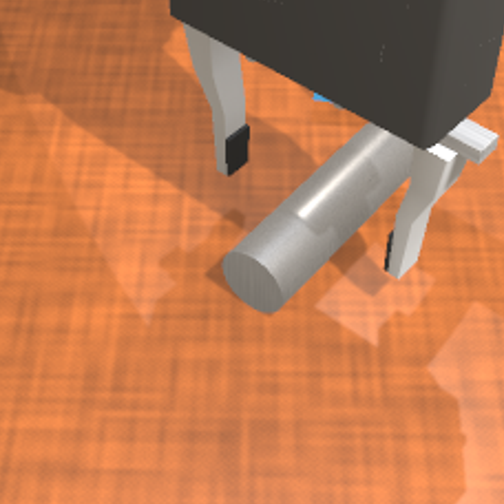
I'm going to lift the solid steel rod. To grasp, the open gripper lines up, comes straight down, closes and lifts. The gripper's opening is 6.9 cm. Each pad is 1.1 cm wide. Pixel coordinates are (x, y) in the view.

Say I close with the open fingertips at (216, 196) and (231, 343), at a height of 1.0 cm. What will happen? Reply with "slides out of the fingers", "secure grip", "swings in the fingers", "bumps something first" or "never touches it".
slides out of the fingers
